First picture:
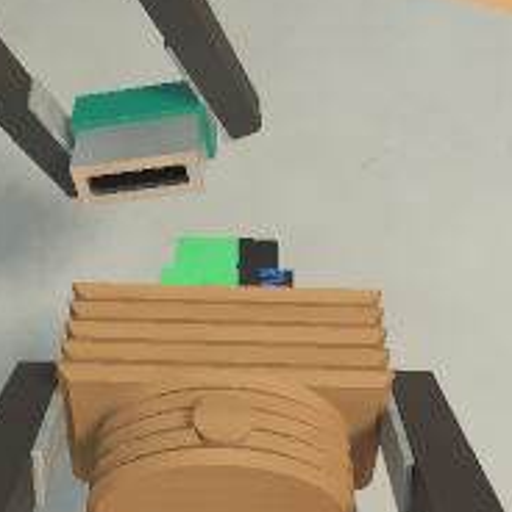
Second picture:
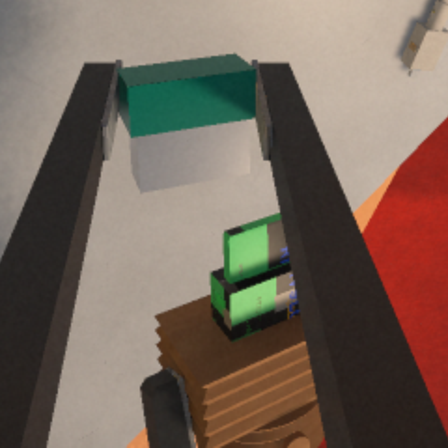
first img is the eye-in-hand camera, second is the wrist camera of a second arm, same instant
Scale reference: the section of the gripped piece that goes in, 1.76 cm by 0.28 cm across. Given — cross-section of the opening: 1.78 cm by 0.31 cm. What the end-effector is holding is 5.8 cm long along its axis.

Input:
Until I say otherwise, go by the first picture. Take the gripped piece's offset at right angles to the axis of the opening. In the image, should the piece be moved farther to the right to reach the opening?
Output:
No
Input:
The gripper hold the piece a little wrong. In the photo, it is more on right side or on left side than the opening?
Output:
Right side
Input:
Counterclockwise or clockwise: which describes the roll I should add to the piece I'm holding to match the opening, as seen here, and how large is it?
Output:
Counterclockwise, 10.8°.
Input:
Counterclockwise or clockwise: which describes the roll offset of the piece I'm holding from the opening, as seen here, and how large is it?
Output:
Clockwise, 10.8°.
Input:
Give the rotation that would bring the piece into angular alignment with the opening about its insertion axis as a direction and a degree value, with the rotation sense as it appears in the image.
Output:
anticlockwise 10.8 deg
